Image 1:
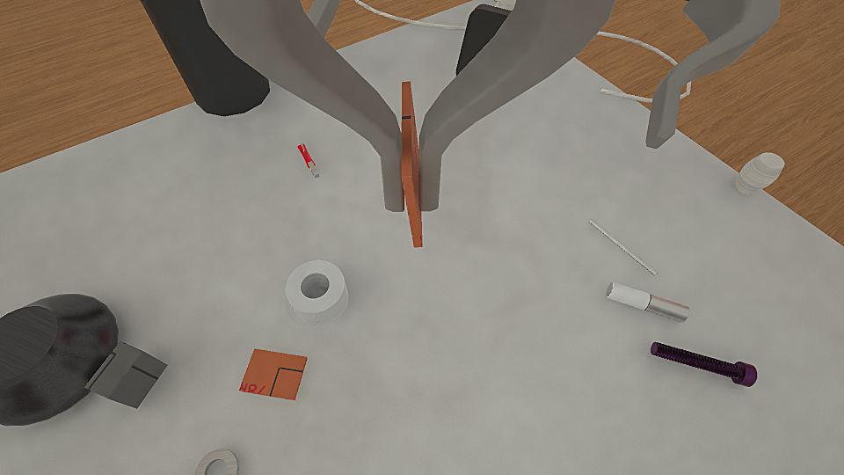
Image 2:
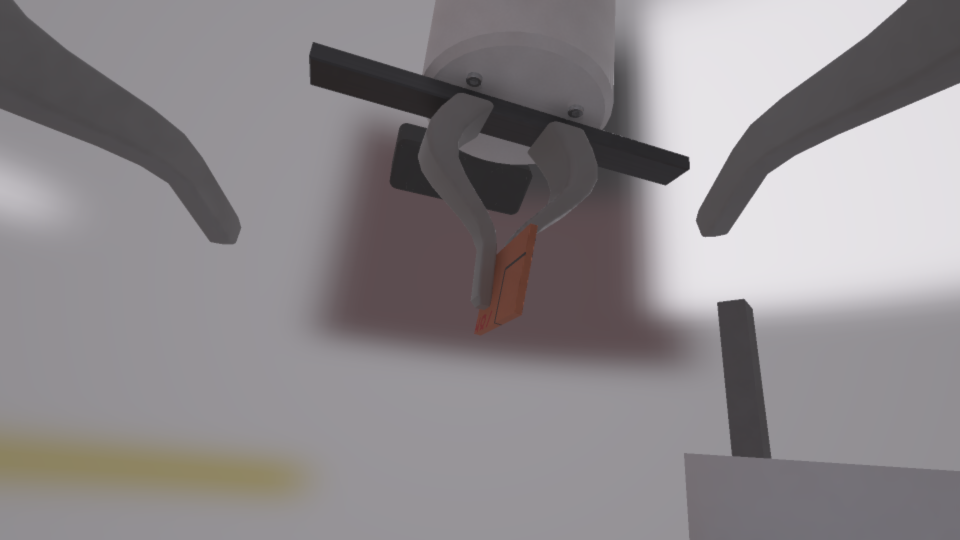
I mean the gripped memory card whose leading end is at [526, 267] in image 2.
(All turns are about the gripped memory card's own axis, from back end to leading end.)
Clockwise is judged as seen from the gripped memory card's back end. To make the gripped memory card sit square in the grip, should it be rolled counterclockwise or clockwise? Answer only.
clockwise
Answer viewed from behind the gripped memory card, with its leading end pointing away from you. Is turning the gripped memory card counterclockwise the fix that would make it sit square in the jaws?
no
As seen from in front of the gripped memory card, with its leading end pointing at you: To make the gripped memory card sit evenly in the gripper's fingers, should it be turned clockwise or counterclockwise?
counterclockwise
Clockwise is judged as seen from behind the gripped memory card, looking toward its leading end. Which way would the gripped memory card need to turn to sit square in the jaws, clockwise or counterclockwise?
clockwise
